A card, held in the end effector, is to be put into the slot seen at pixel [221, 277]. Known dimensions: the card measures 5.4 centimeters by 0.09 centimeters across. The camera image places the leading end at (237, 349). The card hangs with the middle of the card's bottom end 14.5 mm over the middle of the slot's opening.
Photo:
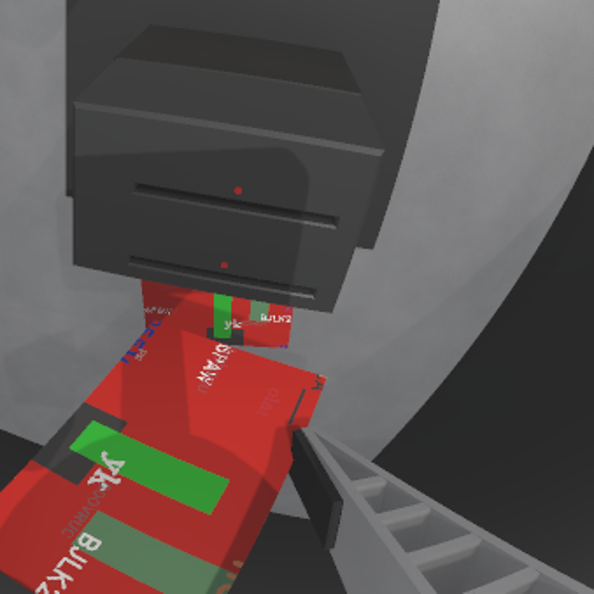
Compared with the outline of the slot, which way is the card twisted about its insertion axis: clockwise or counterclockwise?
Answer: It's twisted counterclockwise.

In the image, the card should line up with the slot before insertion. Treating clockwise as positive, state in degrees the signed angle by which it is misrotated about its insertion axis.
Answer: -5°

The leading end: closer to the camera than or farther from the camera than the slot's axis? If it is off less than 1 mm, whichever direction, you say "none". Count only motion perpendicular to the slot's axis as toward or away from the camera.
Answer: farther

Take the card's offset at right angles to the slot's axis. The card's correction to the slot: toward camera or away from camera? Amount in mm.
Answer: Toward camera, 13.8 mm.

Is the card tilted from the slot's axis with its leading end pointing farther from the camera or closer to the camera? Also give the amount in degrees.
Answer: 0°

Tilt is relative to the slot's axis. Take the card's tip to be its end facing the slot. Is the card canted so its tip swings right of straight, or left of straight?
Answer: Right

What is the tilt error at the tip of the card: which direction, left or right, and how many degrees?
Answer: Right, 16°

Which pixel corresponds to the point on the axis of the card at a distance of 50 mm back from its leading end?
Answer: (150, 483)

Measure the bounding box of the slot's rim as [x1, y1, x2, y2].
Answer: [128, 256, 315, 297]

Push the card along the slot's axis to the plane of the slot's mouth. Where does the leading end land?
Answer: (241, 315)

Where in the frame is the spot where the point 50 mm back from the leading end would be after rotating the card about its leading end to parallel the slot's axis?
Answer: (210, 503)

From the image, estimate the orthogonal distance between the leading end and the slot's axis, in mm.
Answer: 15.8 mm
